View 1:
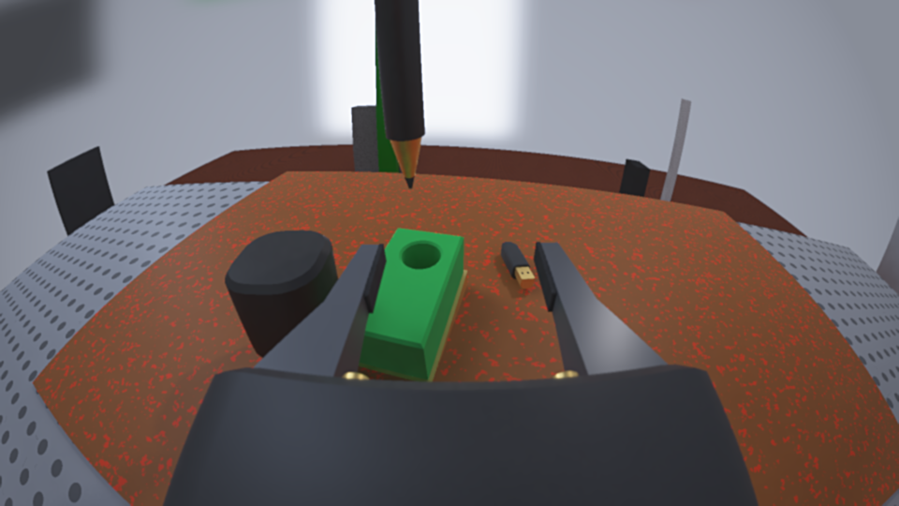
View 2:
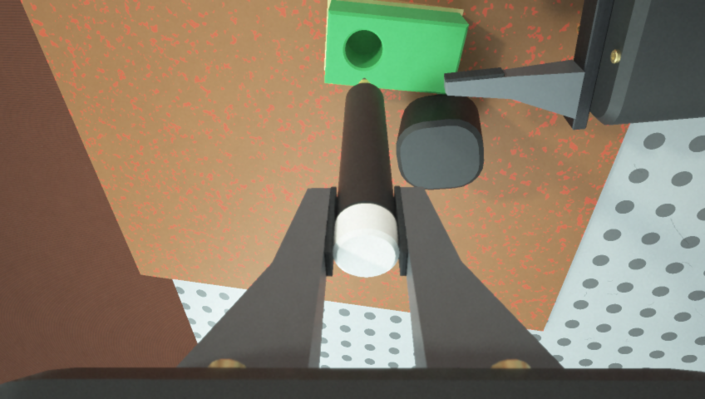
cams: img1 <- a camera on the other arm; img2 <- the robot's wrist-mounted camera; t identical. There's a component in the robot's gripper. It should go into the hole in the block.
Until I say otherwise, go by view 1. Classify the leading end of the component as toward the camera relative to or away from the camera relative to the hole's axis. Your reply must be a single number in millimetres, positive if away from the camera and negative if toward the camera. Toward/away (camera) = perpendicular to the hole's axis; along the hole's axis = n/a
0.3
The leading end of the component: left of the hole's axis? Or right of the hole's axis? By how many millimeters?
Left, 1.7 mm
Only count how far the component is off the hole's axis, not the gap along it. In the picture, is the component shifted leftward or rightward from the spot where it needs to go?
It's shifted leftward.
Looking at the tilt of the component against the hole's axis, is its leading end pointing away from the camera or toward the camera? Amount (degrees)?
0 degrees
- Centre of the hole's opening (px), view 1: (420, 254)
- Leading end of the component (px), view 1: (410, 188)
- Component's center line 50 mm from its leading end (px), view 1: (400, 66)
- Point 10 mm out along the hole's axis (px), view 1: (419, 237)
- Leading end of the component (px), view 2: (364, 79)
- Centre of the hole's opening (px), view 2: (363, 50)
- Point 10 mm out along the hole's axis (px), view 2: (363, 56)
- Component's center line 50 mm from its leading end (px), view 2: (364, 132)
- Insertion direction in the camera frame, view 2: [0.02, -0.60, 0.80]
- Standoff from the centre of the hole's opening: 35.6 mm
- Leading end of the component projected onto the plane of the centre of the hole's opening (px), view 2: (364, 53)
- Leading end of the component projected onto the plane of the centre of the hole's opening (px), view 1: (417, 254)
